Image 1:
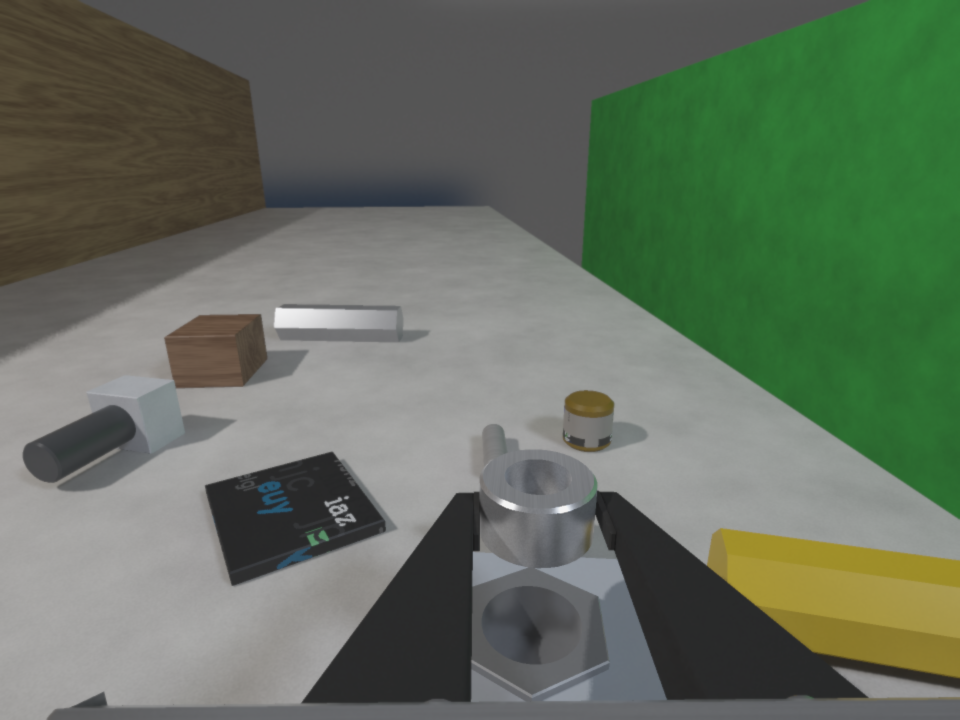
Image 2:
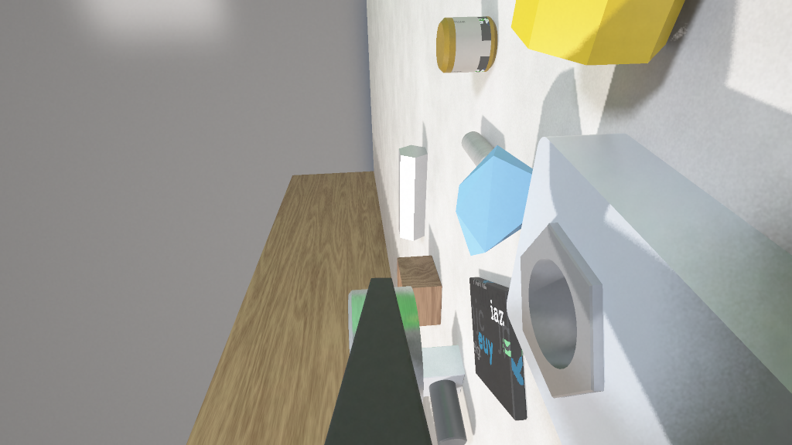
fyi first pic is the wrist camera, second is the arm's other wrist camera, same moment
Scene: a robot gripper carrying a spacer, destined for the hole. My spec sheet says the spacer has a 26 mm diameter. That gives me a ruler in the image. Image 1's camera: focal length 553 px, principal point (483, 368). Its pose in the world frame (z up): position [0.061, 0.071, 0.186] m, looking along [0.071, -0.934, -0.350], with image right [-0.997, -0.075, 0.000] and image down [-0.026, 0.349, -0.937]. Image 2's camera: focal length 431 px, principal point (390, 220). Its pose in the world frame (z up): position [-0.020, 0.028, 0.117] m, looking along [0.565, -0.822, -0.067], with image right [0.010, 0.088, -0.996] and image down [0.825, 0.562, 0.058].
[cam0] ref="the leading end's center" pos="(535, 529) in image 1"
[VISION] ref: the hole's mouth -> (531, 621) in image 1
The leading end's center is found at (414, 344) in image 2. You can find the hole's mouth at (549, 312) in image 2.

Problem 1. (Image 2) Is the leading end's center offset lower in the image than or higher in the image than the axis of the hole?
Lower
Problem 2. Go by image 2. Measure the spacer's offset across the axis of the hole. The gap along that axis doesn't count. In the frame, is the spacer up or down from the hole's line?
It's down from the line in the frame.
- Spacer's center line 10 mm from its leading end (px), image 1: (537, 492)
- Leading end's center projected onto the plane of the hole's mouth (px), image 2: (560, 332)
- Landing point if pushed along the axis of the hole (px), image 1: (531, 641)
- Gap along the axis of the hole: 33.8 mm
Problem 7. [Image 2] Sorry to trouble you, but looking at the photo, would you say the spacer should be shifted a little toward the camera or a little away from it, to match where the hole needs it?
away
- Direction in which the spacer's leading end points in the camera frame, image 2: [1.00, -0.06, 0.07]
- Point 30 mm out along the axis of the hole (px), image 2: (427, 321)
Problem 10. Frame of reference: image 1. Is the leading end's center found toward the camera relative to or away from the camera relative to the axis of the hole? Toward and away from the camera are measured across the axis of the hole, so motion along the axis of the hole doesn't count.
Toward
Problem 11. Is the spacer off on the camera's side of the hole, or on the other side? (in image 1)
the camera's side
